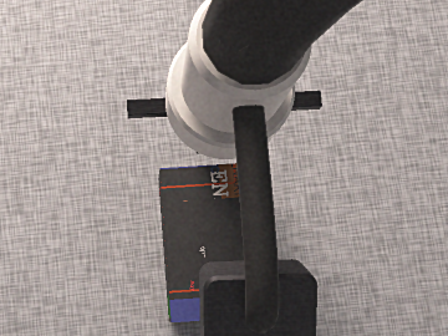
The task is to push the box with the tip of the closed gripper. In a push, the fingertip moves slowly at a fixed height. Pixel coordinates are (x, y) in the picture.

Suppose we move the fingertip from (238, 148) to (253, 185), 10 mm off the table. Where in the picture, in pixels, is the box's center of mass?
(213, 243)

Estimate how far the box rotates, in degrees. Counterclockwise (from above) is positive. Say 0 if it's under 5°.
-9
